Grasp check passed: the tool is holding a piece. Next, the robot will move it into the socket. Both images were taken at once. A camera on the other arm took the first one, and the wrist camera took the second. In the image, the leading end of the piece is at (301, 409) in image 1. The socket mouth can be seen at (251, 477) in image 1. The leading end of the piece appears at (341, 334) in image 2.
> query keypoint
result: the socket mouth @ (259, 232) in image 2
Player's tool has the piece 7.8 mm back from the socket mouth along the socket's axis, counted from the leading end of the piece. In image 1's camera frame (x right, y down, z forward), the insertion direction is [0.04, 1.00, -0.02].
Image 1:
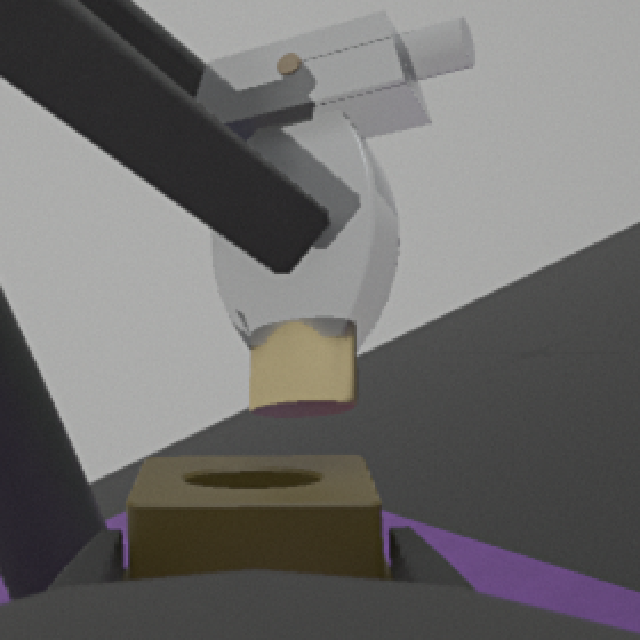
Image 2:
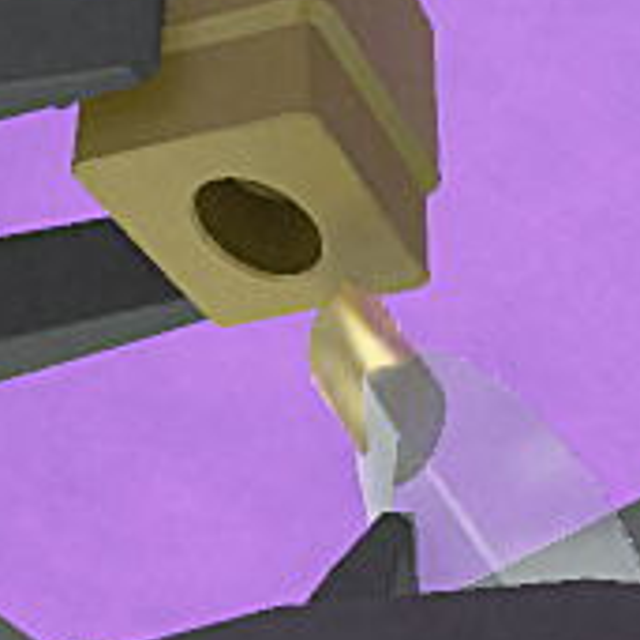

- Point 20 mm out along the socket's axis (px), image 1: (244, 326)
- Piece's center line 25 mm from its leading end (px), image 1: (303, 246)
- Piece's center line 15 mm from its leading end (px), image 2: (428, 463)
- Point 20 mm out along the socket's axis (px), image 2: (253, 441)
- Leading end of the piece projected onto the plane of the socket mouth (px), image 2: (341, 258)
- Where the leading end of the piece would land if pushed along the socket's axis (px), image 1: (304, 466)
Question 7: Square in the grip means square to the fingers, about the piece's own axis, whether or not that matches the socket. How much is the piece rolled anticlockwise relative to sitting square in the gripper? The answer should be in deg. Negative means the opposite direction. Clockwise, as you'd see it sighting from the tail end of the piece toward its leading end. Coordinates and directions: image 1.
-11
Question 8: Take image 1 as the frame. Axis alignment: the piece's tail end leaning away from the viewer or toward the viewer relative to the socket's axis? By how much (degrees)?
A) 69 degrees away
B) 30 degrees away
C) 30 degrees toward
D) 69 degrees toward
B
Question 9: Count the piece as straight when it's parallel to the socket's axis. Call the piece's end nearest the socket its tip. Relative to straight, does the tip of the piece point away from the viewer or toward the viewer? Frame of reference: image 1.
toward
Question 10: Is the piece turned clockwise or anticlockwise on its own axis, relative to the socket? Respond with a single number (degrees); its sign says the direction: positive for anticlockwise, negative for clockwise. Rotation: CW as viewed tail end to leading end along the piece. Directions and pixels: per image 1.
-26
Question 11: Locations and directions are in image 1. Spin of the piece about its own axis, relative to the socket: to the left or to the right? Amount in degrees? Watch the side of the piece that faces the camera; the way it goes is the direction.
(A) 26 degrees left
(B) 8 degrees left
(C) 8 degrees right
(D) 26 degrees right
A
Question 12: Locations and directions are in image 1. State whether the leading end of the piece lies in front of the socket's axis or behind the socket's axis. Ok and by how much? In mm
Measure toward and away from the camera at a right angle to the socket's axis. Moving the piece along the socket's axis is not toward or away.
5.2 mm behind
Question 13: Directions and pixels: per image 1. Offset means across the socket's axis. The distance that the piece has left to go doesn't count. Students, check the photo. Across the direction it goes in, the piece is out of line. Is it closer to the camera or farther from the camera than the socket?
Farther
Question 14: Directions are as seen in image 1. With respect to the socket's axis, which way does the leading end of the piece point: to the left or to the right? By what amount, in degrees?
4 degrees left
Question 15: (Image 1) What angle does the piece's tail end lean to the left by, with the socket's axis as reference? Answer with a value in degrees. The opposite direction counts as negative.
-4
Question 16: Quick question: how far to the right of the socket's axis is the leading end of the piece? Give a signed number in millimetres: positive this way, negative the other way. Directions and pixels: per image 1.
7.1
